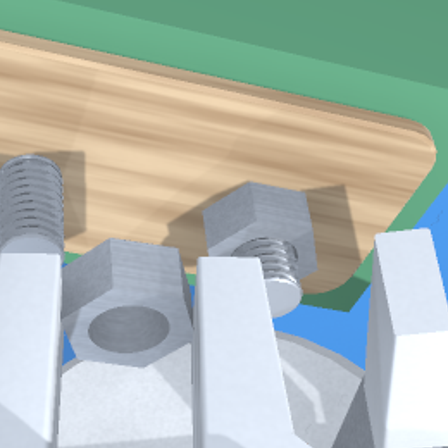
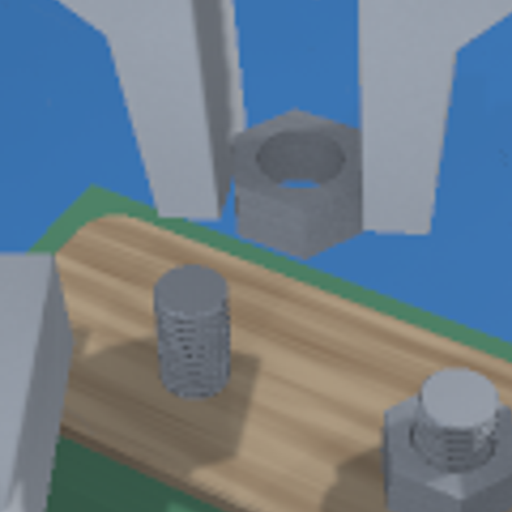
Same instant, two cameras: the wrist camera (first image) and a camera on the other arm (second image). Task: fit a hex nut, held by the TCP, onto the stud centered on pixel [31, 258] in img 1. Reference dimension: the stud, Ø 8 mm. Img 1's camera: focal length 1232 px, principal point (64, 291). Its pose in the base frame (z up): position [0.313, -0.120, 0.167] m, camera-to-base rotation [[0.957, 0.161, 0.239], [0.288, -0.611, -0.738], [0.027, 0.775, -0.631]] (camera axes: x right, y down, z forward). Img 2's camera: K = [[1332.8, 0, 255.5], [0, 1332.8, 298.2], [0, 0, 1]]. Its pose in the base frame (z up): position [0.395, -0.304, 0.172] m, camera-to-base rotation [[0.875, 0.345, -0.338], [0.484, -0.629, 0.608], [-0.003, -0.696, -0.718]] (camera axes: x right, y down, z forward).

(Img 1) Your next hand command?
Move the hex nut 10.3 mm left and 5.4 mm farther from the camera. Then guide it straight on.
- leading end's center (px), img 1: (125, 278)
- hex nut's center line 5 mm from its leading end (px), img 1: (127, 315)
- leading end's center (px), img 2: (299, 209)
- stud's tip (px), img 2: (190, 289)
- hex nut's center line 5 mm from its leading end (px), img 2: (300, 171)
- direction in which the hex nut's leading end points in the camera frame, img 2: [0.01, 0.67, 0.74]
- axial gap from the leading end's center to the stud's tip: 7.9 mm
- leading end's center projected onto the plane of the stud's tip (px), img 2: (297, 265)
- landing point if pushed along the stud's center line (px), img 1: (120, 223)
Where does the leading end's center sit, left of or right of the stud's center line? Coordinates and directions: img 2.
right
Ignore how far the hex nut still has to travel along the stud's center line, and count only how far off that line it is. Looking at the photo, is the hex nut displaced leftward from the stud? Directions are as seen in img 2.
No
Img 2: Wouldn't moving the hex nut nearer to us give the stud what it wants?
Yes
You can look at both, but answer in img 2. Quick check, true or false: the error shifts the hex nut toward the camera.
False
